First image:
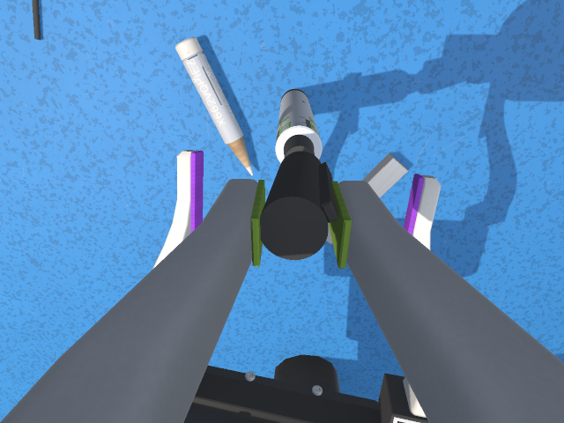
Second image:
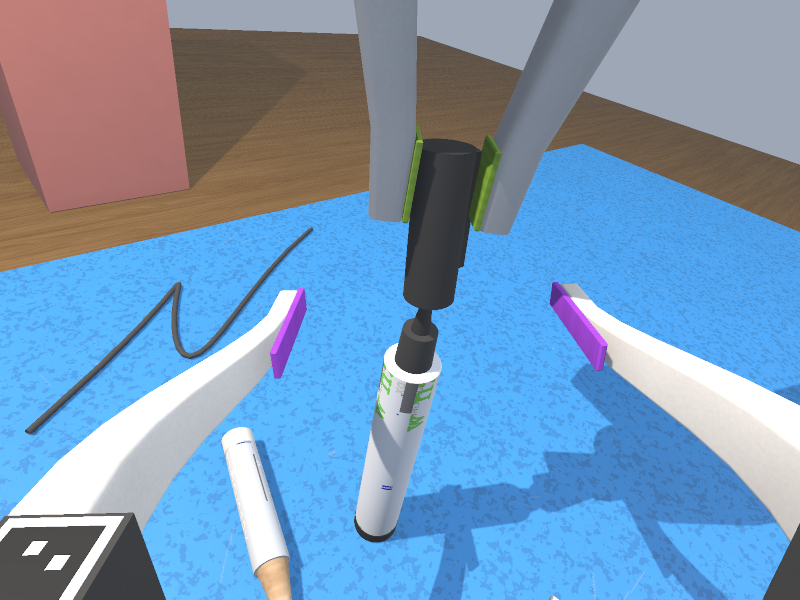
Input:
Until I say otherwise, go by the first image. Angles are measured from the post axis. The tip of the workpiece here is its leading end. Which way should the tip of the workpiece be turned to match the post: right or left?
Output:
Left
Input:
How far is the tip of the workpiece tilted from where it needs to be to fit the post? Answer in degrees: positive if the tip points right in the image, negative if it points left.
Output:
+4°
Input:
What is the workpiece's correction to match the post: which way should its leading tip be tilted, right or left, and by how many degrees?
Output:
Left, 4 degrees
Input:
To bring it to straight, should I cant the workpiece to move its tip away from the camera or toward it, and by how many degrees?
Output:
Tip toward the camera, 6°
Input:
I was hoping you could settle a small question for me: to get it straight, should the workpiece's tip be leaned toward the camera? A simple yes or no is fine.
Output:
Yes
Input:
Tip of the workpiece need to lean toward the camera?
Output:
Yes
